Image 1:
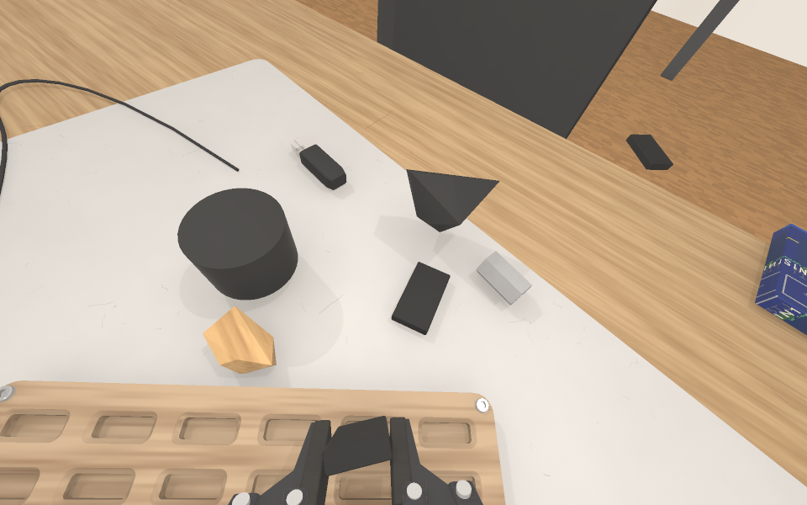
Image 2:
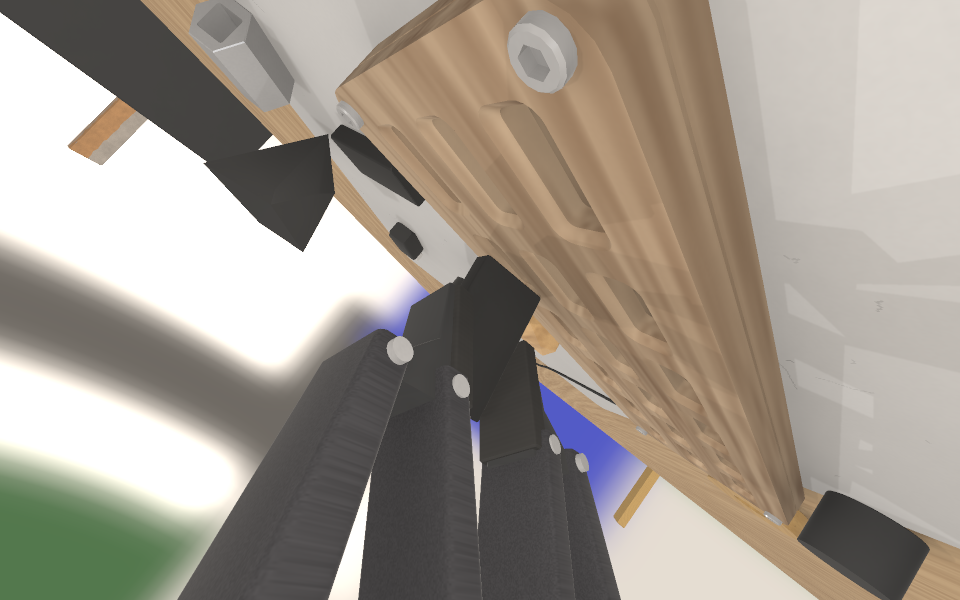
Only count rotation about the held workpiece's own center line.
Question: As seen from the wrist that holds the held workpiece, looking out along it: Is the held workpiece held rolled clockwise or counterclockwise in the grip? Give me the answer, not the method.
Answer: counterclockwise
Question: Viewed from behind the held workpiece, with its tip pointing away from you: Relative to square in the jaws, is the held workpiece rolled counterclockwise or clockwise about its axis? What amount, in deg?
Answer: counterclockwise, 10 degrees
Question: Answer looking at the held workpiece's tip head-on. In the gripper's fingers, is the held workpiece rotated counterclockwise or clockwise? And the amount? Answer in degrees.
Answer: clockwise, 10 degrees
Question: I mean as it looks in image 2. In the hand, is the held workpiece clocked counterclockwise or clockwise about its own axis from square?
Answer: counterclockwise
